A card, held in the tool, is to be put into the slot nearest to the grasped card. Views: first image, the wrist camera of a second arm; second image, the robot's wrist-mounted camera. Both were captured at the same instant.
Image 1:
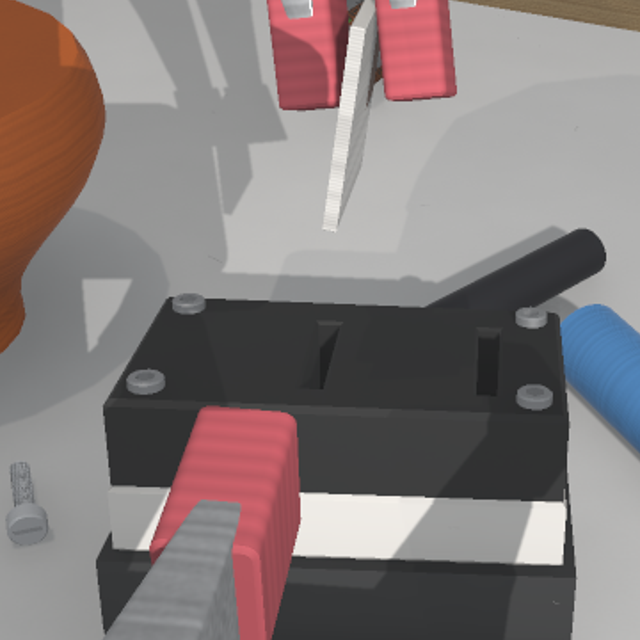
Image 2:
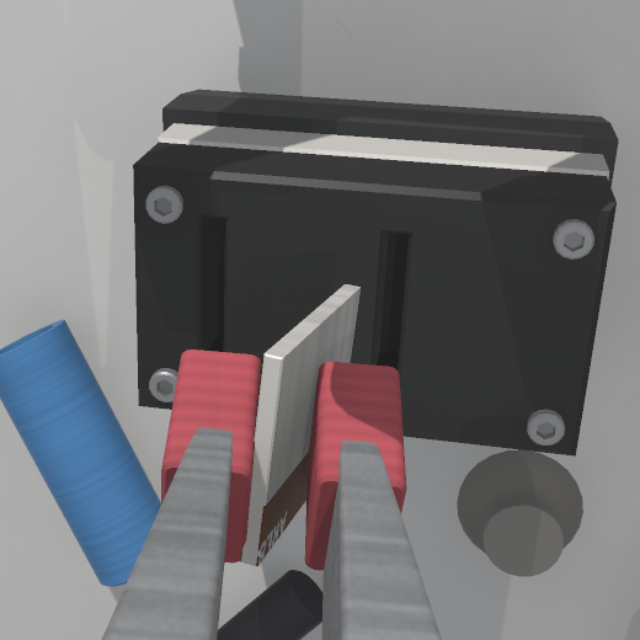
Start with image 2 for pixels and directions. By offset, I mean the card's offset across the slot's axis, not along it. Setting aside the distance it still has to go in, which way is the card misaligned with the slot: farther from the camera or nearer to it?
Nearer
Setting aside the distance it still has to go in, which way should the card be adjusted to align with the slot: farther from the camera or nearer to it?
Farther
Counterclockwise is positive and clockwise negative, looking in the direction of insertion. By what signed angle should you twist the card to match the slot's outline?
+3°
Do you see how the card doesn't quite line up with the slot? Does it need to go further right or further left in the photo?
It needs to go further right.
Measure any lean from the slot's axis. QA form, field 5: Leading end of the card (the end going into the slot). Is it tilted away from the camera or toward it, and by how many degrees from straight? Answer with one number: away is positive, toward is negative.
6°
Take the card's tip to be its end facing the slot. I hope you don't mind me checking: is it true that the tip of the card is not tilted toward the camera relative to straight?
Yes
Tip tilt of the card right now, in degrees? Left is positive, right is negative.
-10°
